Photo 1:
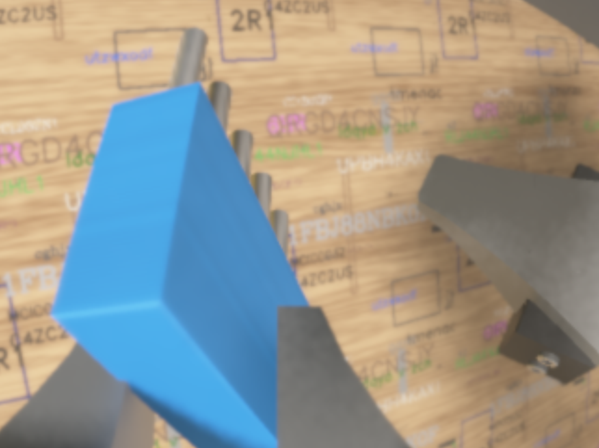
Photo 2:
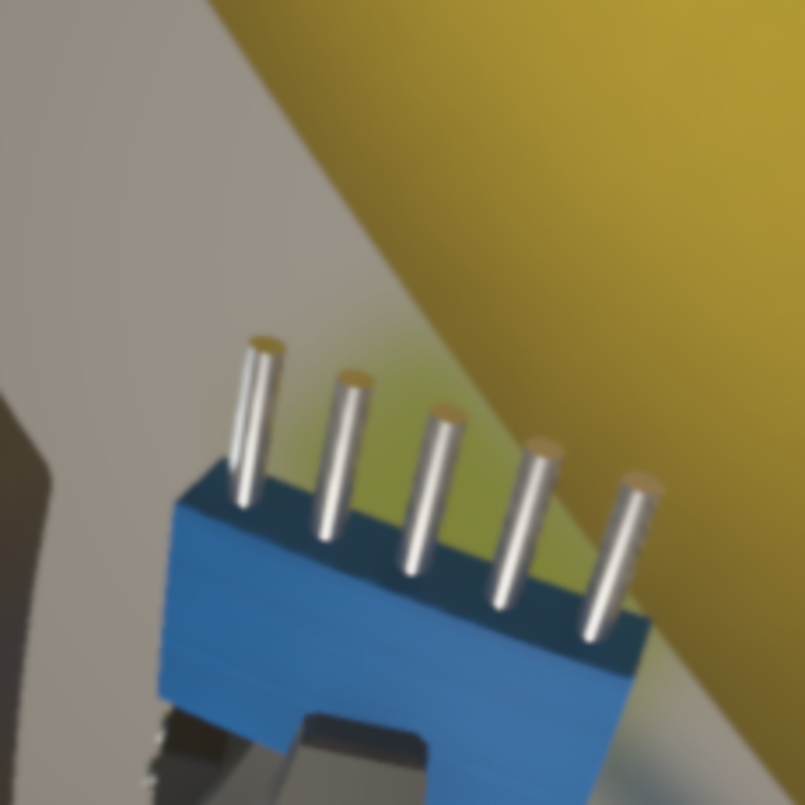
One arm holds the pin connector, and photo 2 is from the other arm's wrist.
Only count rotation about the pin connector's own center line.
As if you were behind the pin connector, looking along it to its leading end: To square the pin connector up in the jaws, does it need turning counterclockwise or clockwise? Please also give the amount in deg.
clockwise, 17.3°
